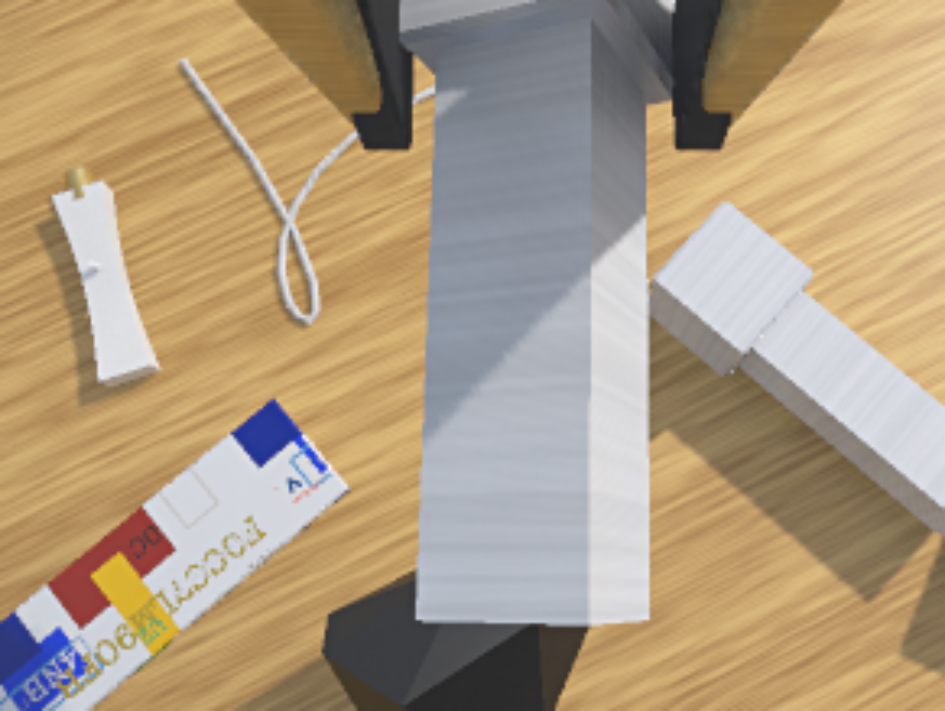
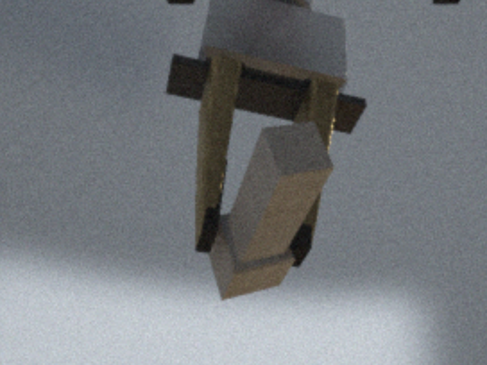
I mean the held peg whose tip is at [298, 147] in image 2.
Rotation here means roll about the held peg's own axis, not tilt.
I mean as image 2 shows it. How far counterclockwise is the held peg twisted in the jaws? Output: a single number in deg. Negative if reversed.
23
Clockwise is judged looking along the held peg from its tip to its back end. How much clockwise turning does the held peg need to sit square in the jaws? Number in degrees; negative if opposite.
23
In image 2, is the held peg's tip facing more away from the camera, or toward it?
toward
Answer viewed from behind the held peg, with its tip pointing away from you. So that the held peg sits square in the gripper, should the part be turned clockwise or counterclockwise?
counterclockwise
